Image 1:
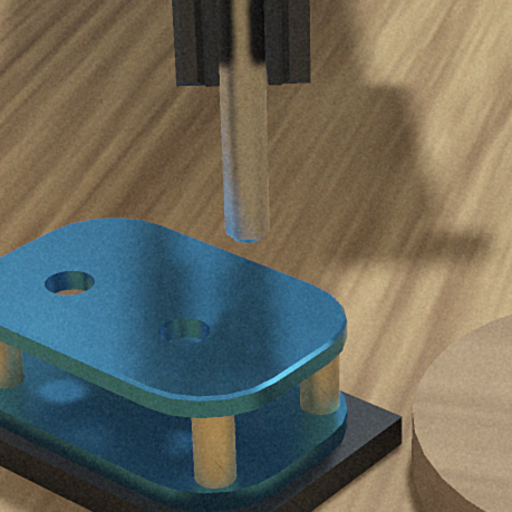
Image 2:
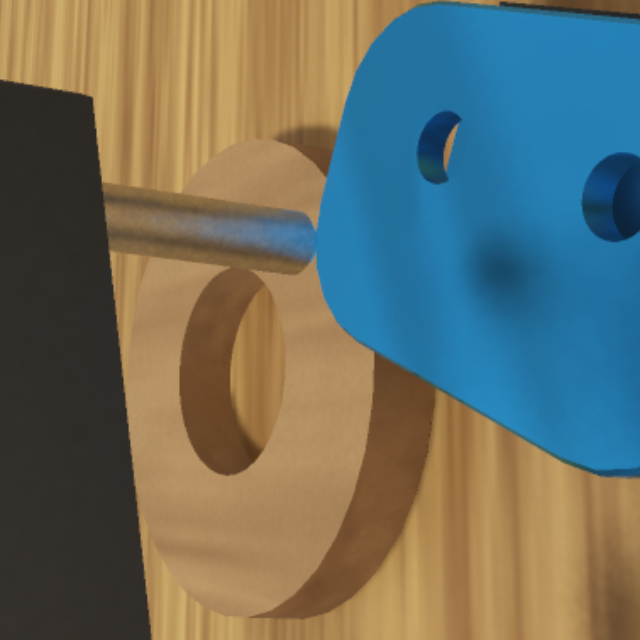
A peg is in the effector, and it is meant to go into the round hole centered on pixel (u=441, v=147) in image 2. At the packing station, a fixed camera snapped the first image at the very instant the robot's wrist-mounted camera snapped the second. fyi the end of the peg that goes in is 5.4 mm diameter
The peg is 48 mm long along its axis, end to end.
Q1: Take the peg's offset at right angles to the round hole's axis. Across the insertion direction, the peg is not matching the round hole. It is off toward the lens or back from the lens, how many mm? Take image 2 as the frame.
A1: Back from the lens, 3.0 mm.

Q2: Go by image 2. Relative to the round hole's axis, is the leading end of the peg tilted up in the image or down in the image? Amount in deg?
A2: 0°
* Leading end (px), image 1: [247, 236]
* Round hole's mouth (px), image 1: [184, 331]
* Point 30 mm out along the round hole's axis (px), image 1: [171, 101]
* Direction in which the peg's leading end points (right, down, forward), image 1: [-0.03, 0.83, 0.55]
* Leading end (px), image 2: [305, 244]
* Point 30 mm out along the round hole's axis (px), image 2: [114, 90]
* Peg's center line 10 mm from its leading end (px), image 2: [199, 229]
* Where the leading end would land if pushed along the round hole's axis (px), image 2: [398, 257]
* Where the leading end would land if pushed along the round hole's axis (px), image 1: [250, 302]

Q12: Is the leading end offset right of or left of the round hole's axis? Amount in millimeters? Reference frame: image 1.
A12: 8.1 mm right

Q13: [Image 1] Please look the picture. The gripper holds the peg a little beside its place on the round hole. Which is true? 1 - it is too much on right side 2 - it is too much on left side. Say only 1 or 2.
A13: 1

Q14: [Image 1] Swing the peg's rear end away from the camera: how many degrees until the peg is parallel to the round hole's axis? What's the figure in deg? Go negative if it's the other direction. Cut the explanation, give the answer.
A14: 0
